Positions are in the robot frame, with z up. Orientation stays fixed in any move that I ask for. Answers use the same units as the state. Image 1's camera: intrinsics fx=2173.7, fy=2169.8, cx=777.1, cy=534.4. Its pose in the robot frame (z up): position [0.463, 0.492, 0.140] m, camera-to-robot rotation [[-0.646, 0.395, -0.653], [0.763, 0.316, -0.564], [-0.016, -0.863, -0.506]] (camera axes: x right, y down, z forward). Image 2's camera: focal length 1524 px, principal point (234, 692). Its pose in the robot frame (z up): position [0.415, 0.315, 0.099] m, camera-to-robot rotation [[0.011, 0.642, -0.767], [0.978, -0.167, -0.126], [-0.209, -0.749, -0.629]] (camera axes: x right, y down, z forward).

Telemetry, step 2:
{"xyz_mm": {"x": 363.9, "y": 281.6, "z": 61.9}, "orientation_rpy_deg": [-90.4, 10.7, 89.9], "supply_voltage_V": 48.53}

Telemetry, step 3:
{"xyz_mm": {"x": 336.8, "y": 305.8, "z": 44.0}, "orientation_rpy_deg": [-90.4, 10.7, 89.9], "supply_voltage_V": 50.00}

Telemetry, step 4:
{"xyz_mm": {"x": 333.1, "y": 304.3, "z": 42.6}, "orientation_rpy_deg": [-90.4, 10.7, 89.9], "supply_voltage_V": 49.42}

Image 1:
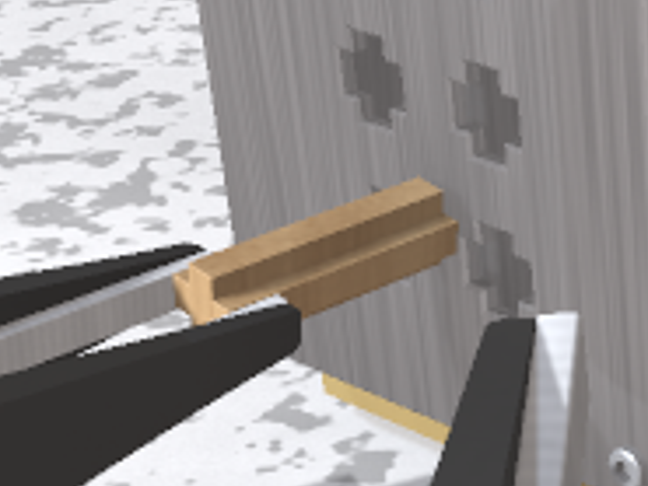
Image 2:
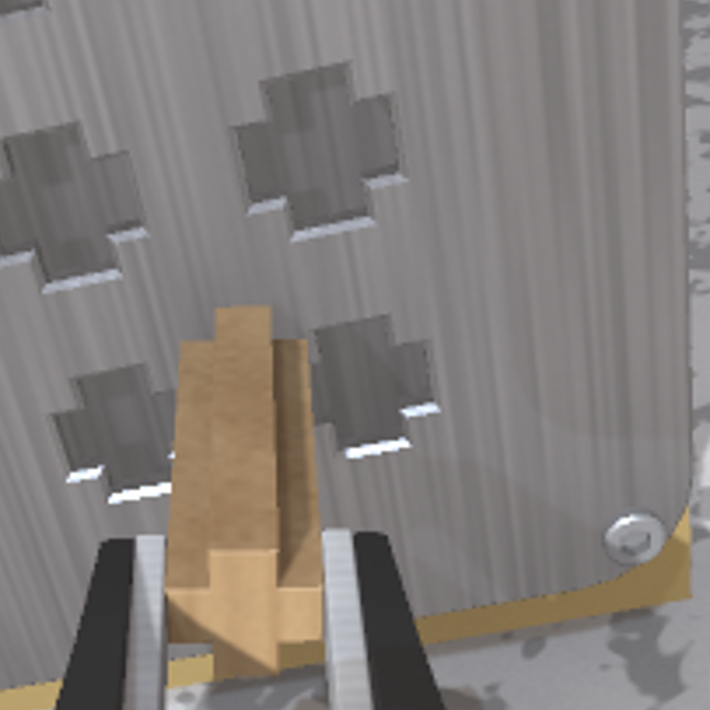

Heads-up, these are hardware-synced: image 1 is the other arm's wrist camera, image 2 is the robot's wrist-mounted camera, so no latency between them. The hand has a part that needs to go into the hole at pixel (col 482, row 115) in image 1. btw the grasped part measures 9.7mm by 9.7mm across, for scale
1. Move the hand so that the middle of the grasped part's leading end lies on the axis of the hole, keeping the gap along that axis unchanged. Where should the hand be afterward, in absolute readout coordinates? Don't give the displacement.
{"x": 333.1, "y": 312.9, "z": 56.8}
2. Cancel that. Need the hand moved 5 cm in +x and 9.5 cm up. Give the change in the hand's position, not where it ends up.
{"x": 50.0, "y": 0.0, "z": 95.0}
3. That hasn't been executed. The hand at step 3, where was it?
{"x": 336.8, "y": 305.8, "z": 44.0}
